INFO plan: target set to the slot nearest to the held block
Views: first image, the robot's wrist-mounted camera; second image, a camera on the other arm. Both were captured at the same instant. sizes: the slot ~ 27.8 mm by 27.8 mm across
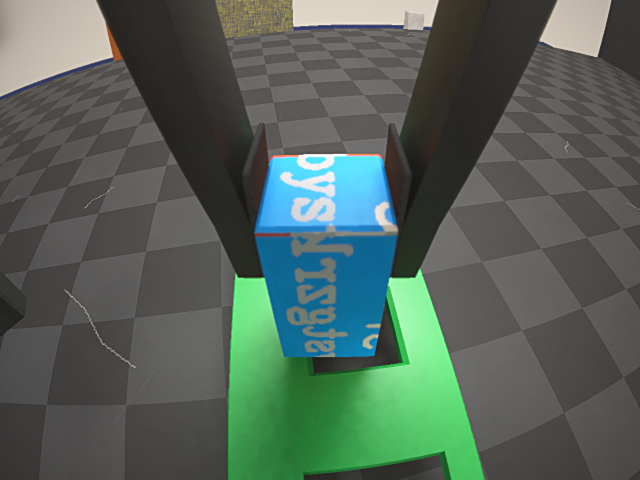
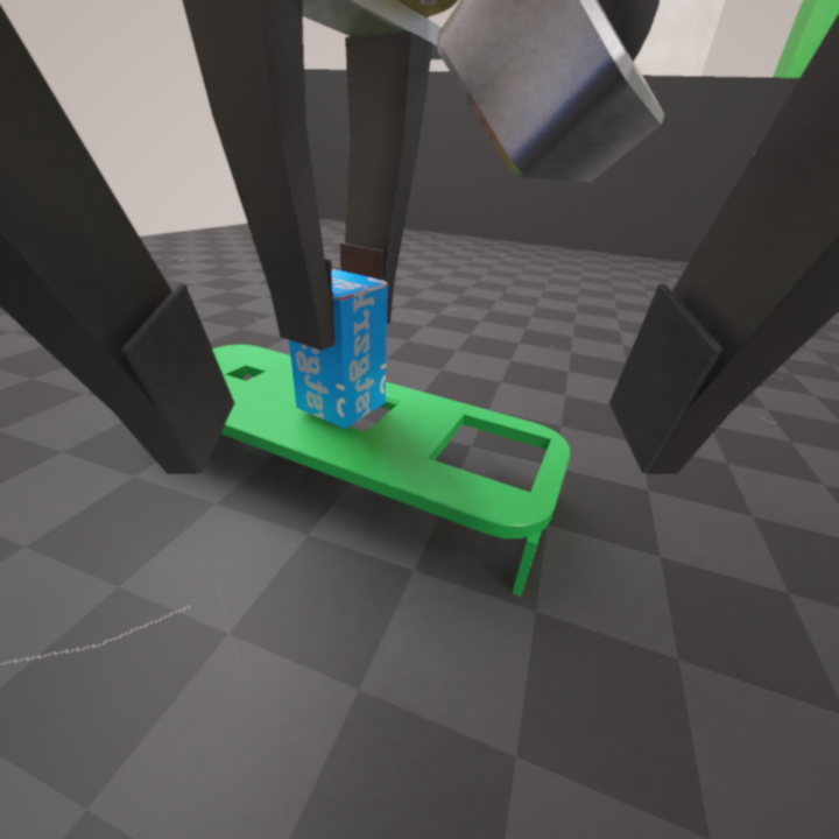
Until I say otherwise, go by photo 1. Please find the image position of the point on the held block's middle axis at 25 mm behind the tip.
(327, 270)
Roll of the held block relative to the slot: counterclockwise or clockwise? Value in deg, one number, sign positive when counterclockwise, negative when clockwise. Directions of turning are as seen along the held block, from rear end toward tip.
-6
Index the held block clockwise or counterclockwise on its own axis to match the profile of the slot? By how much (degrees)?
6° counterclockwise
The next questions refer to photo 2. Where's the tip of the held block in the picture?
(342, 406)
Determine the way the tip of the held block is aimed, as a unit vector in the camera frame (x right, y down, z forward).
[-0.06, 0.84, 0.53]
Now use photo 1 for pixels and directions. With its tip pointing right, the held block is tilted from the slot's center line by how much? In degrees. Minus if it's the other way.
1
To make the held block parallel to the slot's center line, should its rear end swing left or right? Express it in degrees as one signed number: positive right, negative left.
1
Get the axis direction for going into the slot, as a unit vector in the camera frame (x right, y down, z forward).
[0.00, 0.71, 0.70]
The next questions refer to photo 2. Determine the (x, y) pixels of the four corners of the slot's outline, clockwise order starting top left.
(310, 411), (346, 386), (397, 401), (365, 429)
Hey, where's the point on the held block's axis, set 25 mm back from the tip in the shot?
(339, 351)
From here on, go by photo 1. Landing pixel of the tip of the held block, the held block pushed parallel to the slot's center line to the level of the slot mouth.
(328, 325)
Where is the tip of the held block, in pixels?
(328, 320)
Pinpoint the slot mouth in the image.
(352, 327)
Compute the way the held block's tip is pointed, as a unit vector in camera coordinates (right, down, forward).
[0.02, 0.71, 0.71]
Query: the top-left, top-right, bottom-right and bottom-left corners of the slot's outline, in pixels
(306, 297), (386, 289), (404, 360), (313, 371)
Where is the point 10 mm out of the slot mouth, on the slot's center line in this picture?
(354, 310)
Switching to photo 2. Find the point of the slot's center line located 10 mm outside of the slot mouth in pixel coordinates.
(355, 386)
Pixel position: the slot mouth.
(355, 406)
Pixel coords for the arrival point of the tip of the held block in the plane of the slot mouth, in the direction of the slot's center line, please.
(342, 412)
